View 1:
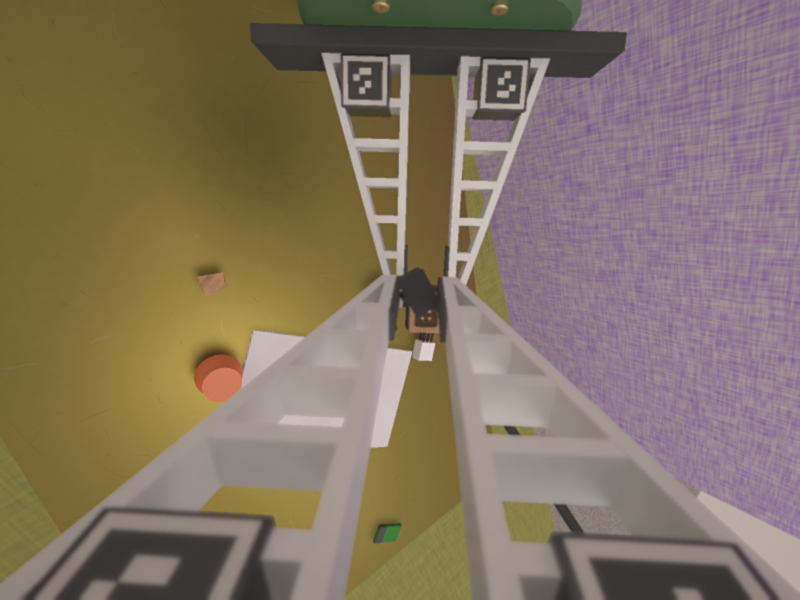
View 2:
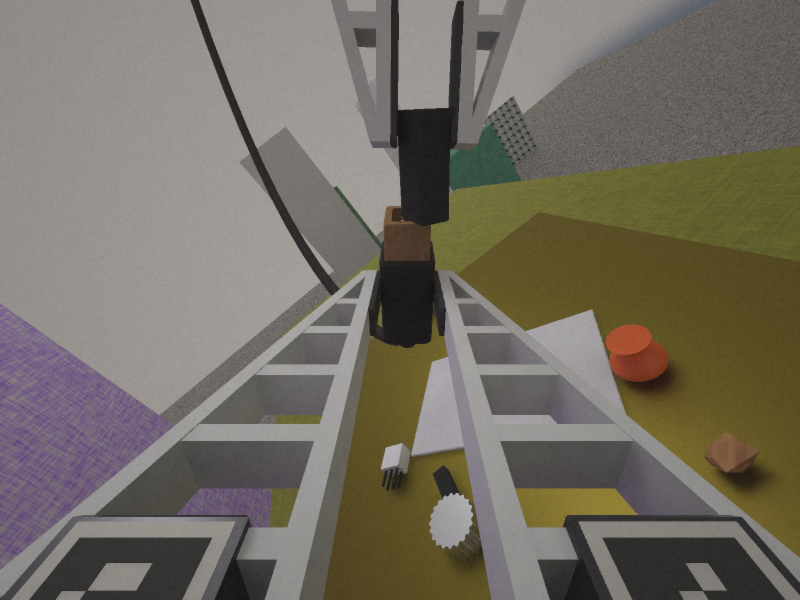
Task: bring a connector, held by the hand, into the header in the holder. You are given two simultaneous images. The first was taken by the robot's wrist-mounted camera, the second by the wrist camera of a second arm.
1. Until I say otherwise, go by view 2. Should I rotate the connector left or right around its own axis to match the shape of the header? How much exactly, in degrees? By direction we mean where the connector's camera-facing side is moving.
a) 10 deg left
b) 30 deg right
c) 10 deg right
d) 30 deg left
d
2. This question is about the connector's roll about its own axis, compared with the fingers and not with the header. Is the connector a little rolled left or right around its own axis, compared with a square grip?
right
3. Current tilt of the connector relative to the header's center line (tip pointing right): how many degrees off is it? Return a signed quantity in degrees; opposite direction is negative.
2
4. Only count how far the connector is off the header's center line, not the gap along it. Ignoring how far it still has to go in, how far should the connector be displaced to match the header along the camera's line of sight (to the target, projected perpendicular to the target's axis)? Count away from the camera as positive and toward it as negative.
+10 mm
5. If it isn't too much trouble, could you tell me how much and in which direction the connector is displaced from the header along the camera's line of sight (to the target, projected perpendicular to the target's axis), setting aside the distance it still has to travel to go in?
10 mm toward the camera
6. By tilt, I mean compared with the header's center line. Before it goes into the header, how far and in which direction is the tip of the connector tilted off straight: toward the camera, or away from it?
5° toward the camera
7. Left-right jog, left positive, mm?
4 mm
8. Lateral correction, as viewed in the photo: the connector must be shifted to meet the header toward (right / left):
Left
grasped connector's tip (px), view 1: [415, 283]
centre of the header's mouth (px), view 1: [426, 312]
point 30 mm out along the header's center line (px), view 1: [430, 326]
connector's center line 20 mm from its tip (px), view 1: [419, 292]
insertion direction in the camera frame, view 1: [0.01, -0.07, 1.00]
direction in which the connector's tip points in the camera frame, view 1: [-0.02, -0.15, 0.99]
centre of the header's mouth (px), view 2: [407, 214]
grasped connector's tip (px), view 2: [424, 219]
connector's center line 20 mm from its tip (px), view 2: [423, 124]
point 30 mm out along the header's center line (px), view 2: [407, 80]
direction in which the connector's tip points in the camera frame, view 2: [0.04, 0.88, 0.47]
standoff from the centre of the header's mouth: 3 mm
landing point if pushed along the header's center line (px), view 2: [424, 229]
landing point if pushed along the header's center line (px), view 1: [415, 283]
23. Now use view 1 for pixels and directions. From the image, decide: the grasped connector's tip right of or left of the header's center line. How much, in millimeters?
left, 4 mm
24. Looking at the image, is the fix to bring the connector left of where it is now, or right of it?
The fix is to bring it right.
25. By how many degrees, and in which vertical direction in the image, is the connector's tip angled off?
5° up
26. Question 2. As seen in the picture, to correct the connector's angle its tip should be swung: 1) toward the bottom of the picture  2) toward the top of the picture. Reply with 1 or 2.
1
